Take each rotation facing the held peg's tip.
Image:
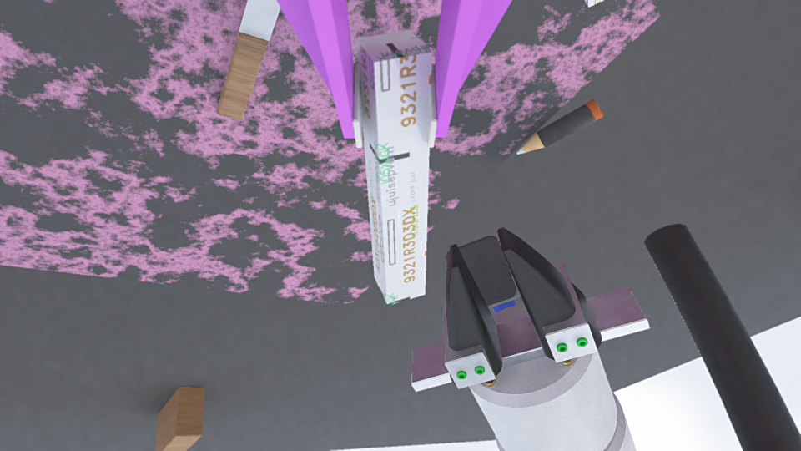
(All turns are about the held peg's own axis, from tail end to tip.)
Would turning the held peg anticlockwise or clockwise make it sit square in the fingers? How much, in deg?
20° anticlockwise
